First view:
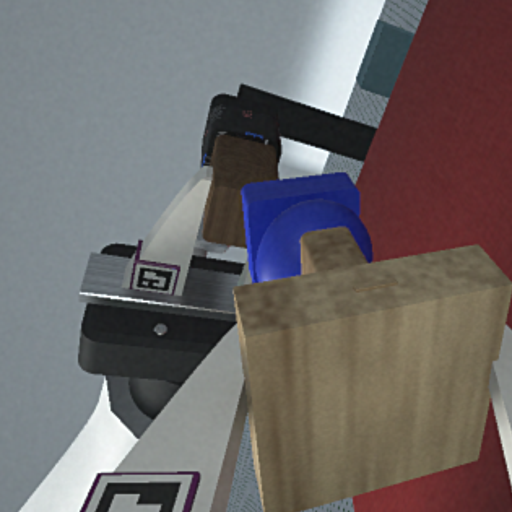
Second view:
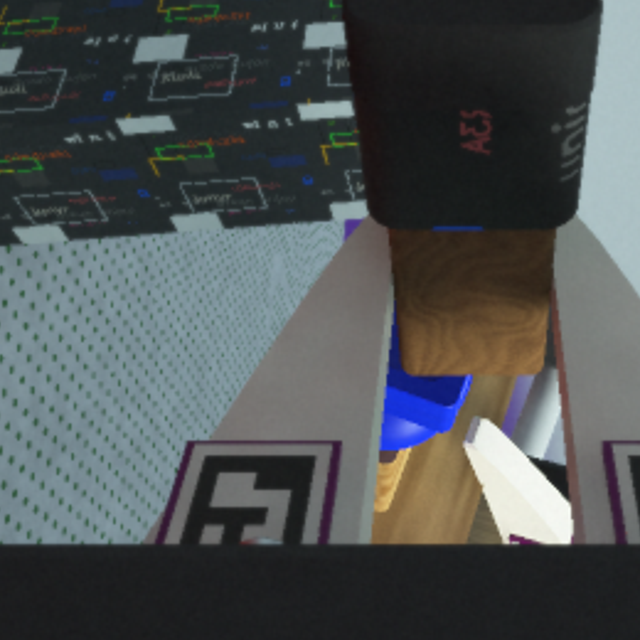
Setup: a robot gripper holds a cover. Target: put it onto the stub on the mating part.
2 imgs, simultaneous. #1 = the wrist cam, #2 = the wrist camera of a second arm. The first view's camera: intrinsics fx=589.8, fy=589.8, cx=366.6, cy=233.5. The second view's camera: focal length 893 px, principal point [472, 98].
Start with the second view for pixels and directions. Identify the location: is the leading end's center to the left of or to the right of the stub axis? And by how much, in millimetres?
12 mm left

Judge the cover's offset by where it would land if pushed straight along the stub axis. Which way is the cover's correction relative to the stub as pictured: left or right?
Right
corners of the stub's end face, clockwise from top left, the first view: [214, 184], [284, 198], [266, 252], [200, 240]
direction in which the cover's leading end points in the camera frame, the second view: [0.12, -0.68, -0.73]
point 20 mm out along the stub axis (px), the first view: [242, 256]
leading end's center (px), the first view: [298, 224]
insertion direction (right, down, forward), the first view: [-0.18, -0.58, 0.79]
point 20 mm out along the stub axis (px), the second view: [472, 380]

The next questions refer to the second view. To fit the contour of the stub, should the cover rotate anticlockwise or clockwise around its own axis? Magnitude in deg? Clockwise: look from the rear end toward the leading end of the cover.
18 degrees clockwise

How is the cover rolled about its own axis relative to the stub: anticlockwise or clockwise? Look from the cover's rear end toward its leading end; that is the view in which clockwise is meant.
anticlockwise

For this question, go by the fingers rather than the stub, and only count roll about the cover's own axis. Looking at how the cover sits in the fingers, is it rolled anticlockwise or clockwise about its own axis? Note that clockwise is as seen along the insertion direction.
clockwise
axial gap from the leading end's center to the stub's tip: 20 mm

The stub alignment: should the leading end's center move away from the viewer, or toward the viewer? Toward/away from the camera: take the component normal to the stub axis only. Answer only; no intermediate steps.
toward

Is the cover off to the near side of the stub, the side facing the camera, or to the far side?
far
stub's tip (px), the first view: [242, 220]
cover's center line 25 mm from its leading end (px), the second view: [396, 367]

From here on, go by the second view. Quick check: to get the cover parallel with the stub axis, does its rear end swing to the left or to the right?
right

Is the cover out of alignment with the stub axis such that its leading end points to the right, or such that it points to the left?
right
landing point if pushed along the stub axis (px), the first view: [292, 189]
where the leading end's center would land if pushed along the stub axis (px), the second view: [398, 242]
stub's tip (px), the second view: [472, 314]

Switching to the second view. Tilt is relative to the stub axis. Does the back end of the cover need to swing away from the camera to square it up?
No

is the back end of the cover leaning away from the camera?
yes
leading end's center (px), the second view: [403, 308]
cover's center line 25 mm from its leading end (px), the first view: [319, 270]
